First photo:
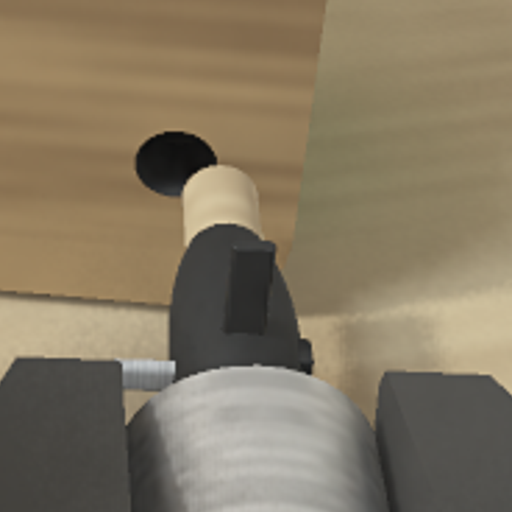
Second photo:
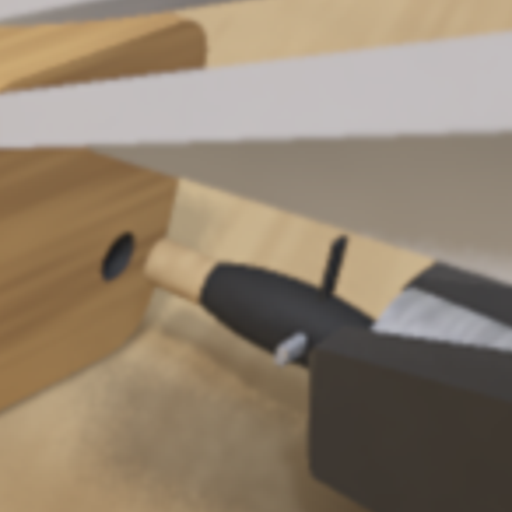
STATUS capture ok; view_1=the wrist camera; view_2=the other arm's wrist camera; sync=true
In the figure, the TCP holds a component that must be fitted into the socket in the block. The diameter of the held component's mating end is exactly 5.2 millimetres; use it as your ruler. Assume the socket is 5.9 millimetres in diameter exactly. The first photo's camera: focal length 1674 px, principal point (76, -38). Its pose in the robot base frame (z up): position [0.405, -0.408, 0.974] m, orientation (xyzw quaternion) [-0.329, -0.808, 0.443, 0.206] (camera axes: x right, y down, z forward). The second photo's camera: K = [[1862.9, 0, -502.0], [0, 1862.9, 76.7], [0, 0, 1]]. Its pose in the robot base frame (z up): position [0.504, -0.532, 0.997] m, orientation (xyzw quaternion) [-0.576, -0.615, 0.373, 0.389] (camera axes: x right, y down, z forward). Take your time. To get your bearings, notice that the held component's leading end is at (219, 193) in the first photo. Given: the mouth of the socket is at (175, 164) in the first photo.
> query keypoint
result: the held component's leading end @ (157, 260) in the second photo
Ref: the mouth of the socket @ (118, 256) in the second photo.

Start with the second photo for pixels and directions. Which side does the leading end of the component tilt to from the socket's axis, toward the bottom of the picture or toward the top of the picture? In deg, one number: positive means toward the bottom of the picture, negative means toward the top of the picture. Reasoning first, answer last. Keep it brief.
Leading end at (157, 260)
10 mm back along its center line: (245, 298)
If it were straight, that would be at (241, 302)
The difference has a component of 4.6 px toward the top of the picture
At about 9.77 px/mm, that's 4.6 / 9.77 = 0.5 mm
Its rear end leans asin(0.5 / 10) = 3° that way, so its leading end points toward the bottom of the picture
=> 3
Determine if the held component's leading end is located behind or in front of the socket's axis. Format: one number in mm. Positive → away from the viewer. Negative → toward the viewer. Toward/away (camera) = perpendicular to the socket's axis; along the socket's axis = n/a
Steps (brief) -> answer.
The second photo: leading end at (157, 260), socket at (118, 256)
The first photo: leading end at (219, 193), socket at (175, 164)
Let g be the gap along the axis, d the offset away from the second photo's camera, and s the offset downward in the second photo
s ≈ -1.5 mm
In the second photo it looks 3.7 mm out along the axis: 0.9 g + 0.44 d = 3.7
In the first photo it looks 3.1 mm across the axis (right is positive): 0.84 d - 0.54 s = 3.1
Solving: g = 2.8 mm, d = 2.7 mm
=> 2.7
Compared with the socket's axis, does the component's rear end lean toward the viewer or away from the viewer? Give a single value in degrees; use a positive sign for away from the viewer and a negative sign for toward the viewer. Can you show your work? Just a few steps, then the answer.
Leading end at (157, 260)
10 mm back along its center line: (245, 298)
If it were straight, that would be at (241, 302)
The difference has a component of 2.1 px away from the viewer
At about 4.04 px/mm, that's 2.1 / 4.04 = 0.5 mm
Its rear end leans asin(0.5 / 10) = 3° that way, so its leading end points toward the viewer
=> 3
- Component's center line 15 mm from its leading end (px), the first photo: (234, 346)
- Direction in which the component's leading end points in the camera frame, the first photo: [0.01, -0.51, 0.86]
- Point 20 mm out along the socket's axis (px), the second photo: (289, 343)
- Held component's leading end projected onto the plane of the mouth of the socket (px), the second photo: (135, 249)
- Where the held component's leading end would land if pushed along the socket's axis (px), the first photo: (219, 169)
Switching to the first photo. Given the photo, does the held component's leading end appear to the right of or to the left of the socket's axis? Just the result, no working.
Right
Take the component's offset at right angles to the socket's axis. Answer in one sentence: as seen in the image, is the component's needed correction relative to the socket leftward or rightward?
Its needed correction is leftward.
